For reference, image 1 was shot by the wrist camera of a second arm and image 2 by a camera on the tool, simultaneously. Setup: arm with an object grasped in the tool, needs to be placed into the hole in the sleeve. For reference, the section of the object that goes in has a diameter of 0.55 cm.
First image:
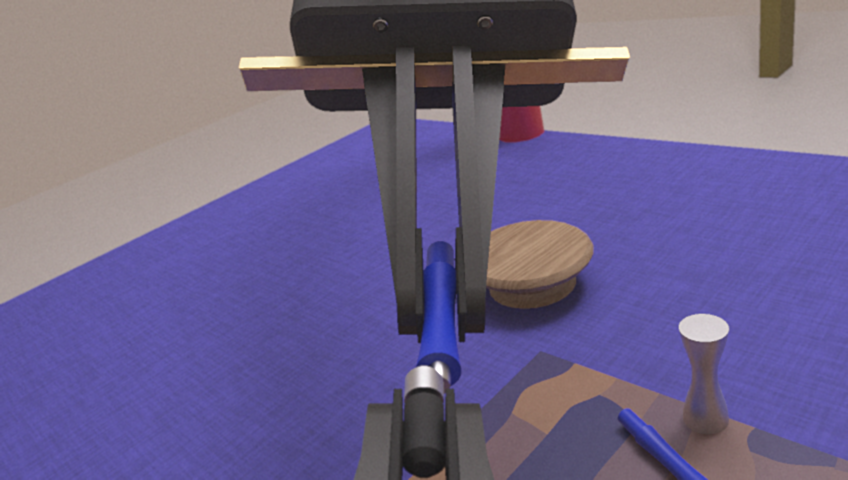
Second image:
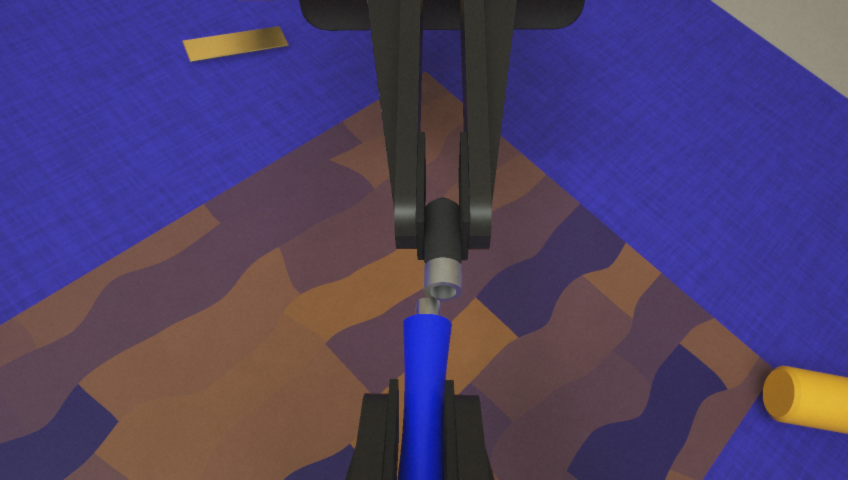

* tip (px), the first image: [438, 385]
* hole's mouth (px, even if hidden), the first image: [424, 381]
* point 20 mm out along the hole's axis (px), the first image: [424, 326]
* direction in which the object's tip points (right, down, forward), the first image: [-0.03, 0.46, -0.89]
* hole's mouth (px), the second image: [442, 292]
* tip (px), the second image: [428, 302]
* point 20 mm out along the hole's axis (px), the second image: [443, 377]
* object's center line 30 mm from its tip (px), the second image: [422, 439]
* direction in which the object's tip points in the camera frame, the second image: [0.04, -0.85, 0.53]
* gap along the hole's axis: 1.3 mm
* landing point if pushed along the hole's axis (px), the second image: [428, 297]
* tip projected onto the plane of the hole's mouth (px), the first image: [438, 389]
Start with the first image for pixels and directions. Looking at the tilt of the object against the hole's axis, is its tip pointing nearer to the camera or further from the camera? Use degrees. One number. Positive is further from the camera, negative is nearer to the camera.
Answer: -2
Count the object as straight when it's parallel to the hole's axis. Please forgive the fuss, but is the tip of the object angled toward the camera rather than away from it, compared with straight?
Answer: Yes
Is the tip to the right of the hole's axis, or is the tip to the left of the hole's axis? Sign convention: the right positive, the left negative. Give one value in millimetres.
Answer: 3.2
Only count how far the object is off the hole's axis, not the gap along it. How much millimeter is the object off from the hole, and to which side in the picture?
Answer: 3.2 mm to the right
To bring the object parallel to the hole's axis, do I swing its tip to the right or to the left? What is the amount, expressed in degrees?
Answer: right, 2 deg
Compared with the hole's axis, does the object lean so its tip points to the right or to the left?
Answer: left
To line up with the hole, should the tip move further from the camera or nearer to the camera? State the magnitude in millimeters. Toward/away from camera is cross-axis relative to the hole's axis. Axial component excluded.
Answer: nearer, 2.6 mm
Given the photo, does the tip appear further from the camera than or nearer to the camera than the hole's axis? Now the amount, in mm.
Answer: further, 2.6 mm
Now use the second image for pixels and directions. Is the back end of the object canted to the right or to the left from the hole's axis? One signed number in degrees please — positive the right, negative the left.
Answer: -2
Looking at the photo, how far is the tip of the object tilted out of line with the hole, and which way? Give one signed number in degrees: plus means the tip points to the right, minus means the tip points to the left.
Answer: 2°
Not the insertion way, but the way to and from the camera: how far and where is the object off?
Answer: 2.5 mm too far from the camera
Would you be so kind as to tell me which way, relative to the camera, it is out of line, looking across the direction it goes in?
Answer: Away from the camera
